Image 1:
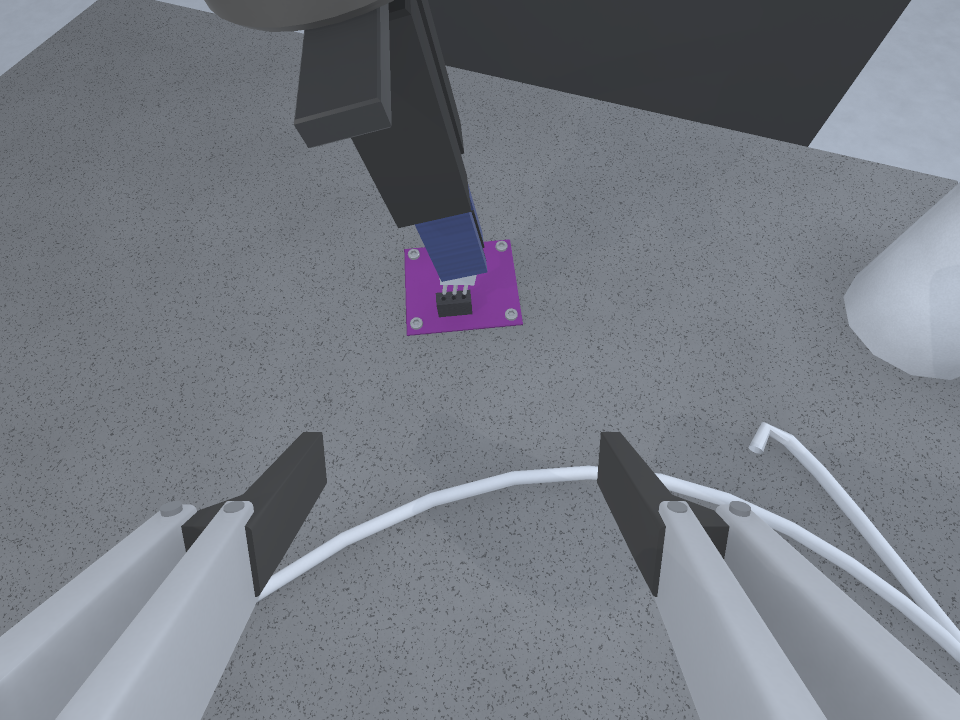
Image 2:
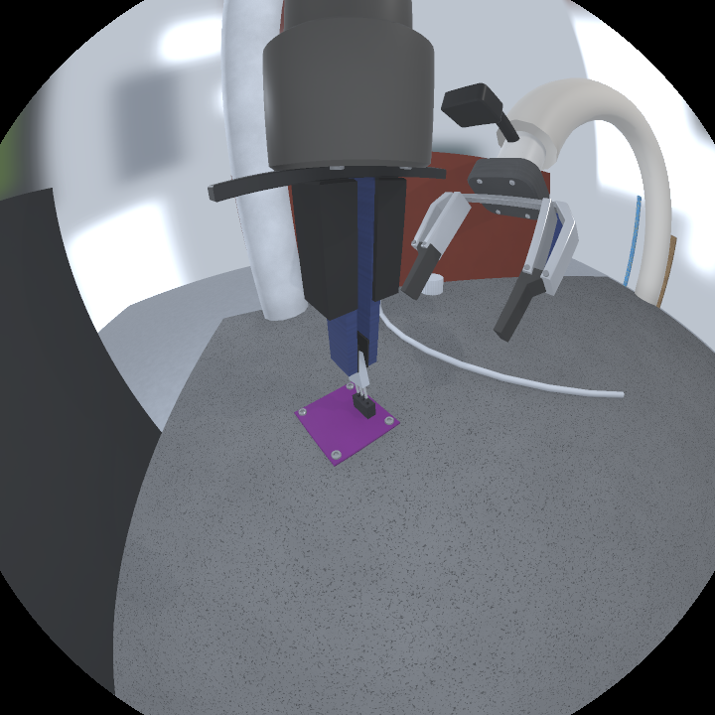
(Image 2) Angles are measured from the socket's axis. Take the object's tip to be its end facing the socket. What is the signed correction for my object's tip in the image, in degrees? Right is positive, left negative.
-5.0°
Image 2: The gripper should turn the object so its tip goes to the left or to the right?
So the tip goes to the left.
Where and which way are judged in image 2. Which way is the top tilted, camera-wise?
Away from the camera.
